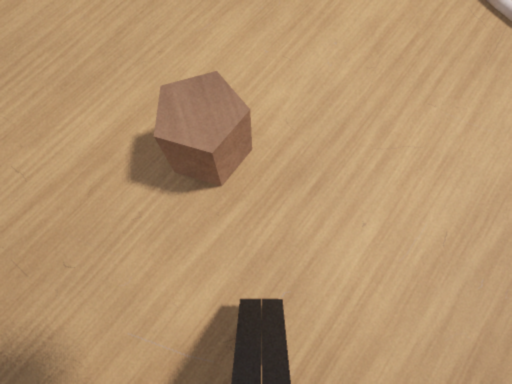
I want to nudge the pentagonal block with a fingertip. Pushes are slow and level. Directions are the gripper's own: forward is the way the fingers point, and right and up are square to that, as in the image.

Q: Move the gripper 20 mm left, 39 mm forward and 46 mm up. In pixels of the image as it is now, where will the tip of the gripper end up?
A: (216, 167)

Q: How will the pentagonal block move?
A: It slides along with almost no turn.

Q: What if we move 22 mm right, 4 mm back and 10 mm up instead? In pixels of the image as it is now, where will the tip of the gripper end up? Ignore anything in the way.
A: (325, 298)

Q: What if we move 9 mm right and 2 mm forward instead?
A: (284, 310)

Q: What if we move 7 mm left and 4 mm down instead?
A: (243, 323)
